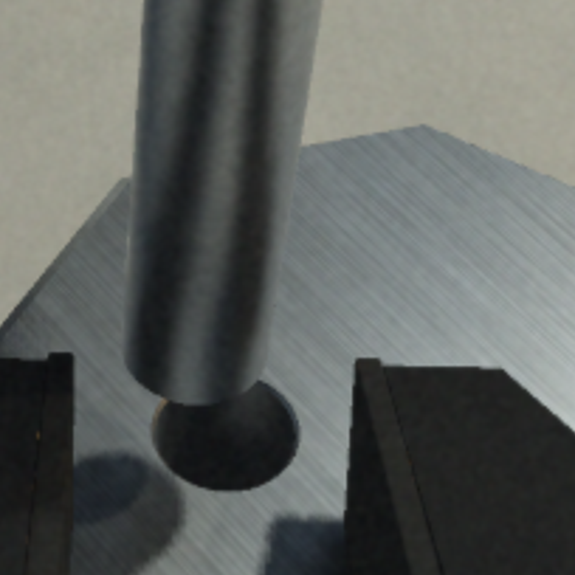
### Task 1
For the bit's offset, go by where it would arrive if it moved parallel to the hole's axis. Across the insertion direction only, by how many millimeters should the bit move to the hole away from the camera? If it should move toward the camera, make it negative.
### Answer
+2.1 mm

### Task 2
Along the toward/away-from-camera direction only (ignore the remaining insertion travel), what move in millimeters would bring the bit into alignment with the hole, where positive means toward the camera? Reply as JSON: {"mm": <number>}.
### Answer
{"mm": -2.1}

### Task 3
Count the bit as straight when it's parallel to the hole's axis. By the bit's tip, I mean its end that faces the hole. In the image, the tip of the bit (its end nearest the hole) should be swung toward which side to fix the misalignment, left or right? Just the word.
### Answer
right

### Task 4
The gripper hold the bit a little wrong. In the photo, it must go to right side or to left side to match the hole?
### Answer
Right side

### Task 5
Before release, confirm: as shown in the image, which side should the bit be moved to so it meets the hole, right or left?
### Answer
Right

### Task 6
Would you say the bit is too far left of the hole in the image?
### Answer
Yes
